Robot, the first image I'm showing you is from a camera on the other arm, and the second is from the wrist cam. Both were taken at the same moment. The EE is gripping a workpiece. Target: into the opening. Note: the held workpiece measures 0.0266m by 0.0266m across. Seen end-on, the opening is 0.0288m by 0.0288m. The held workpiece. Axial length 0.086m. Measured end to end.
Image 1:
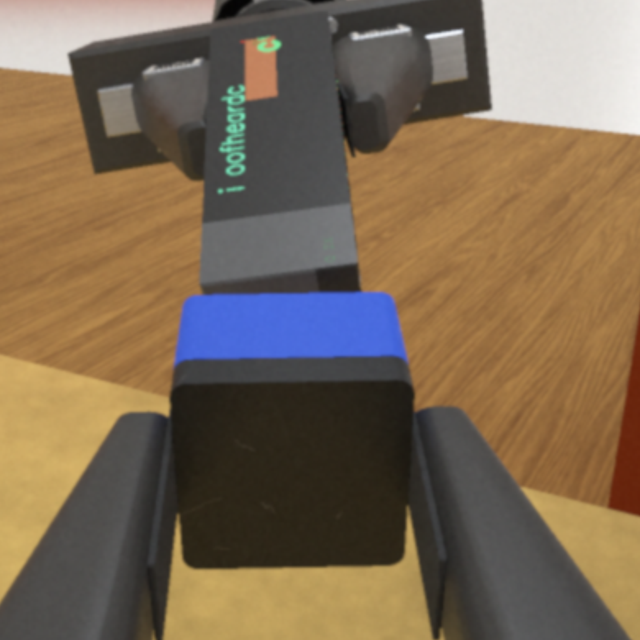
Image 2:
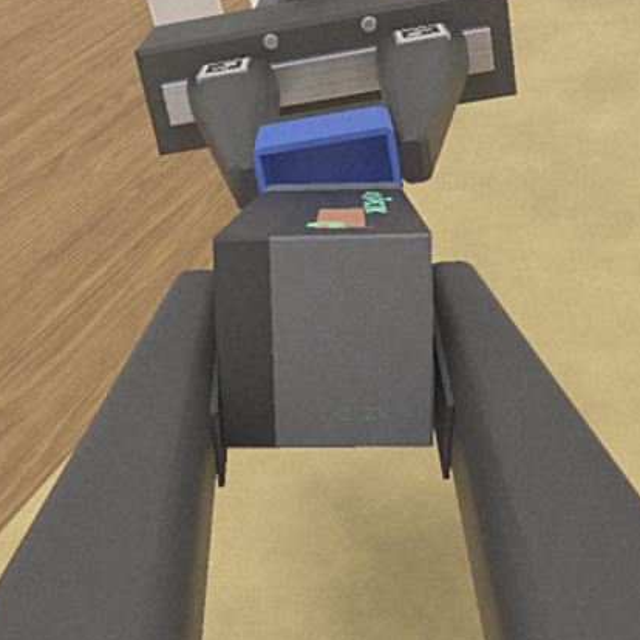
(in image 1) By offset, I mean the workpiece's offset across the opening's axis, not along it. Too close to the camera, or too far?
Too far.
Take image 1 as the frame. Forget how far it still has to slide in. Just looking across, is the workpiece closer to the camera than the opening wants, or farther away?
farther away
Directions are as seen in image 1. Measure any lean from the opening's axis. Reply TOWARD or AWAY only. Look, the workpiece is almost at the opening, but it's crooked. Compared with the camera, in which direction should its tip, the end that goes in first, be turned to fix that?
TOWARD
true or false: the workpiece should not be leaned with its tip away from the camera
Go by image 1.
true
